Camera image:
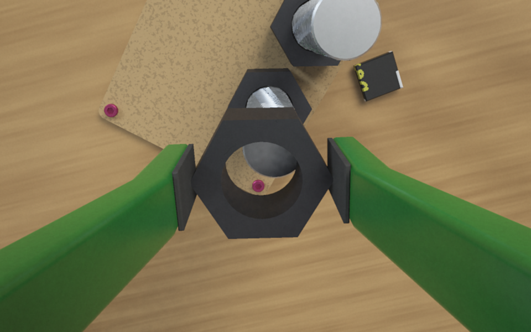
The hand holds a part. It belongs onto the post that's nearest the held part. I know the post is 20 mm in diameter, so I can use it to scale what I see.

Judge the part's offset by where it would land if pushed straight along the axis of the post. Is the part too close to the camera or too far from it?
Too far
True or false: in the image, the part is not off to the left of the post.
False
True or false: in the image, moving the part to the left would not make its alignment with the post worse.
False
